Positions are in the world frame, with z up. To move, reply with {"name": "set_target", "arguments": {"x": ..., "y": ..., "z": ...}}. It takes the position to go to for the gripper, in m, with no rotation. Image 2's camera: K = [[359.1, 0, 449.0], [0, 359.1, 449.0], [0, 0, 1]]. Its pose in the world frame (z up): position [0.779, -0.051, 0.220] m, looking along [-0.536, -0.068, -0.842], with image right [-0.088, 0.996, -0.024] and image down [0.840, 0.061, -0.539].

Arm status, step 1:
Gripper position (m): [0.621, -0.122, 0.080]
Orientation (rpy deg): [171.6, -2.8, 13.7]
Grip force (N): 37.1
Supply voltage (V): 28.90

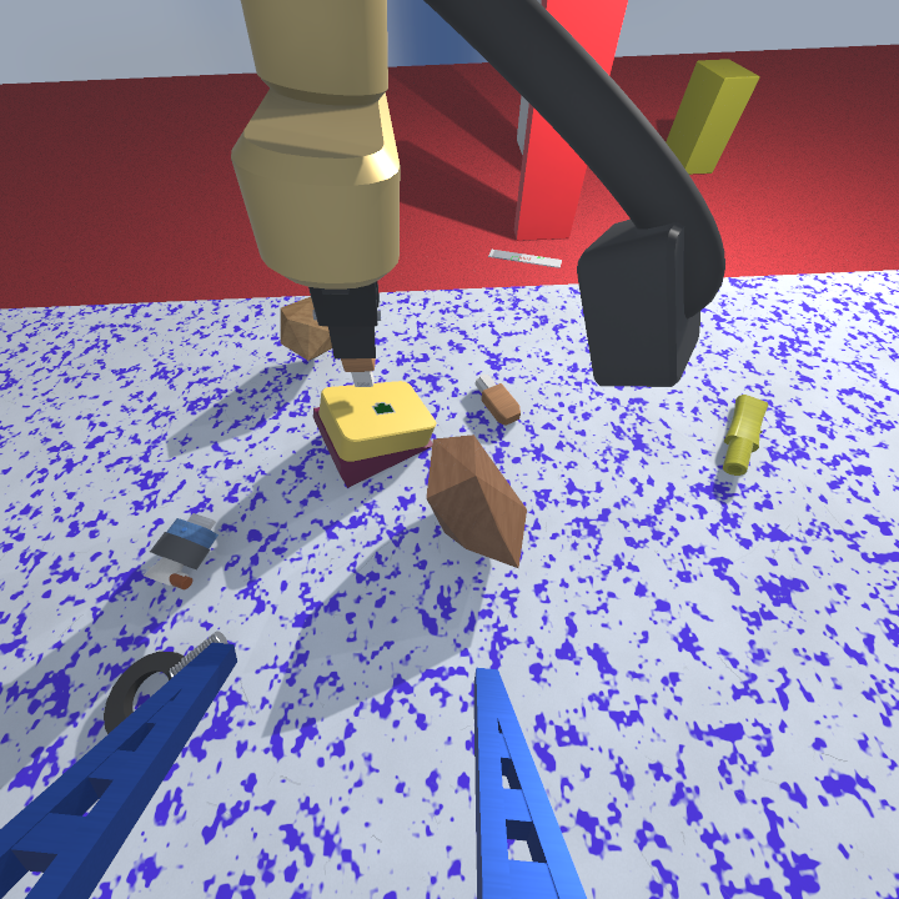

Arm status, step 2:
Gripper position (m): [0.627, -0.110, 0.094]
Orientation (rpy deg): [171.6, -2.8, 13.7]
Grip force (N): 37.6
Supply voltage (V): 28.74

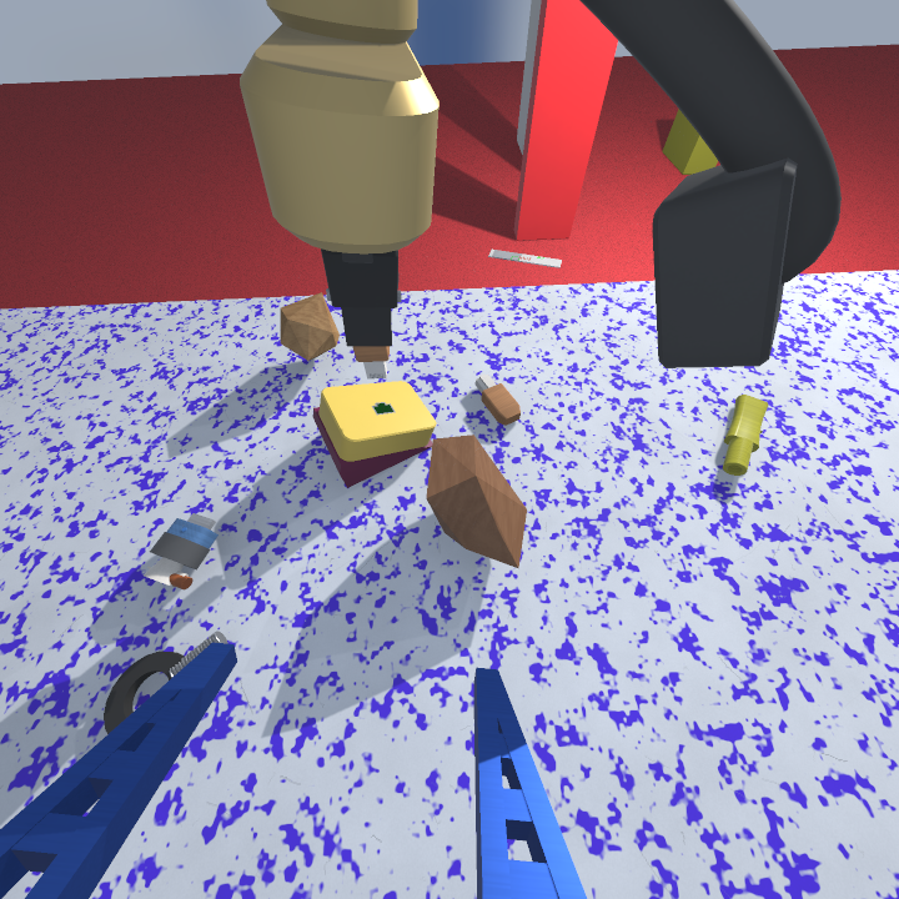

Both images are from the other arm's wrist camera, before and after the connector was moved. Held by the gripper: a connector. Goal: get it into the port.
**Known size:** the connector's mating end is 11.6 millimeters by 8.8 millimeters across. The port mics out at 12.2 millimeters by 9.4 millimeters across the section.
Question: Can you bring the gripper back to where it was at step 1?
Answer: {"name": "set_target", "arguments": {"x": 0.621, "y": -0.122, "z": 0.080}}

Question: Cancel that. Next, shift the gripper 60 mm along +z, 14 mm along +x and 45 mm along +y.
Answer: {"name": "set_target", "arguments": {"x": 0.641, "y": -0.065, "z": 0.154}}
